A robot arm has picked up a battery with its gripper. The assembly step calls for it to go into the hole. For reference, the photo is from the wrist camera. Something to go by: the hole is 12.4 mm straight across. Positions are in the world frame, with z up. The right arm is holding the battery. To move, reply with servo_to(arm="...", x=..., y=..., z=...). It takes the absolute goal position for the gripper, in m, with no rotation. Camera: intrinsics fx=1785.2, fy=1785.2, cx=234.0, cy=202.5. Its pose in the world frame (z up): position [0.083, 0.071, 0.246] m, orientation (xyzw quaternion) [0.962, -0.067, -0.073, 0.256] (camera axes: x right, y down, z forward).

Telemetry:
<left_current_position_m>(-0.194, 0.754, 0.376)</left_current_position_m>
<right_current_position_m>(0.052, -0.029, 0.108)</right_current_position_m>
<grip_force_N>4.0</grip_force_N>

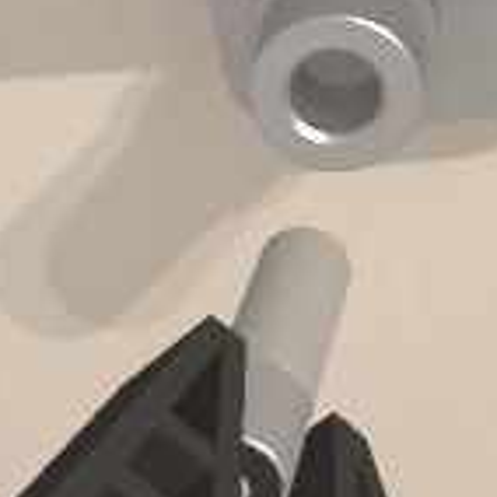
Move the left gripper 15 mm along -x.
servo_to(arm="left", x=-0.209, y=0.754, z=0.376)
